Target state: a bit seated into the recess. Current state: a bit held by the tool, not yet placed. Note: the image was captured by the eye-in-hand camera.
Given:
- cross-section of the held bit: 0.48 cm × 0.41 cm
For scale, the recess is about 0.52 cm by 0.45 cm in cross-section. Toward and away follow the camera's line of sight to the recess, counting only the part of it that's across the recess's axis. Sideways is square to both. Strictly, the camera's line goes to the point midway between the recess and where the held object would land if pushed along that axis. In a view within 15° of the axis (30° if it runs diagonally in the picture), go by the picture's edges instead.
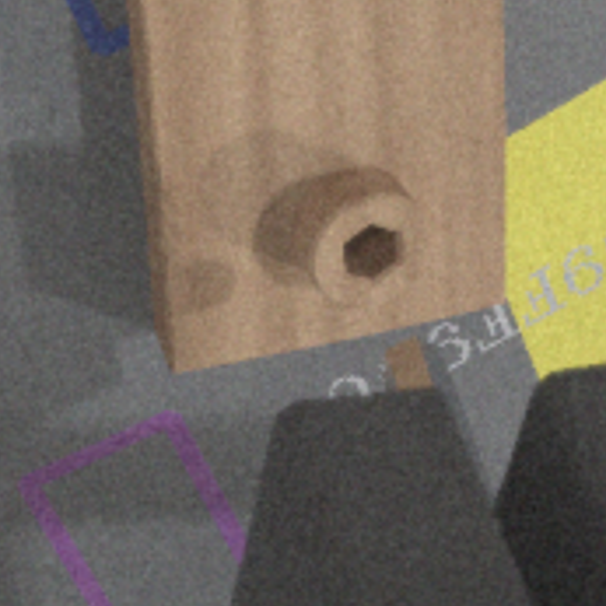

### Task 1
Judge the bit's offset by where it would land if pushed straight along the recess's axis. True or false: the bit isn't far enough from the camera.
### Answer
False
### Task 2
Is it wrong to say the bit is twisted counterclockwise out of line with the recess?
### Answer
Yes
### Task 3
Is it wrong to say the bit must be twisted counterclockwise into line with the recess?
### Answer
No
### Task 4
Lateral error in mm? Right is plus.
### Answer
-1.9 mm
